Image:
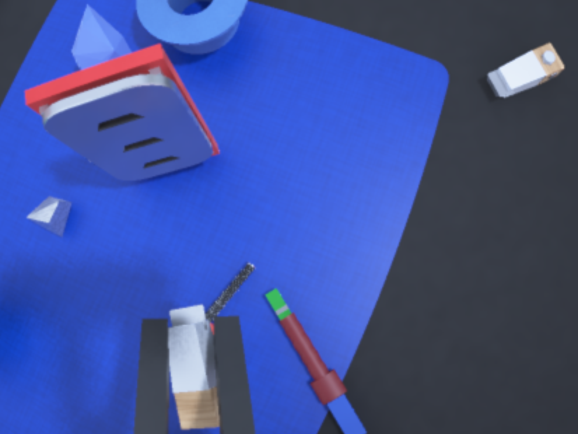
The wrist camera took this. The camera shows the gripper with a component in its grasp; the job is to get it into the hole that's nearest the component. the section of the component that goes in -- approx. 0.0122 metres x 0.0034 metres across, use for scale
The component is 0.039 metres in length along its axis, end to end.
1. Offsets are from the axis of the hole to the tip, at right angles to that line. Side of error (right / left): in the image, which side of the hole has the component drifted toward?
Right

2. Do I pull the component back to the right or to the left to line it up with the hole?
left
